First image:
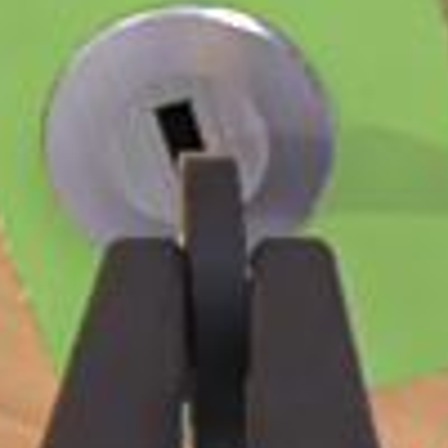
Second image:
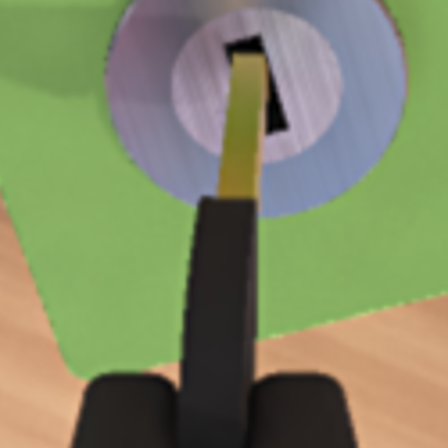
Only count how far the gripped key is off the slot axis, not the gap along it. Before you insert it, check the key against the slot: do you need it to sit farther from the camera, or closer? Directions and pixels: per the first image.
Closer
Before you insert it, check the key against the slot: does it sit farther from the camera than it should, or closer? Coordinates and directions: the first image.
Farther
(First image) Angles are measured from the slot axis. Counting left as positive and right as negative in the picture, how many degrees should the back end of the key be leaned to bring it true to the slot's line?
4°
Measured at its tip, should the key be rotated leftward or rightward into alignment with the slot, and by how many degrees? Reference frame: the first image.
Rightward, 4°
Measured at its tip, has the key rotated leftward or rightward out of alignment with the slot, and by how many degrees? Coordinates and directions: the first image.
Leftward, 4°
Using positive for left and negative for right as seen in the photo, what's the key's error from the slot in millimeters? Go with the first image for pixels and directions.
-0.7 mm
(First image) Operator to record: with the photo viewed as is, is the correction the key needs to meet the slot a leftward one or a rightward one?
Leftward
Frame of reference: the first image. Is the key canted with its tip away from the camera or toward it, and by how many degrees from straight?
Tip away from the camera, 8°
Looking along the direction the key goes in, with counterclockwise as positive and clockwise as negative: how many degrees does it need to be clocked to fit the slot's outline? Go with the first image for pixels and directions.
16°
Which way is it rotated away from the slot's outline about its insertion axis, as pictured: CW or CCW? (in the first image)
CW
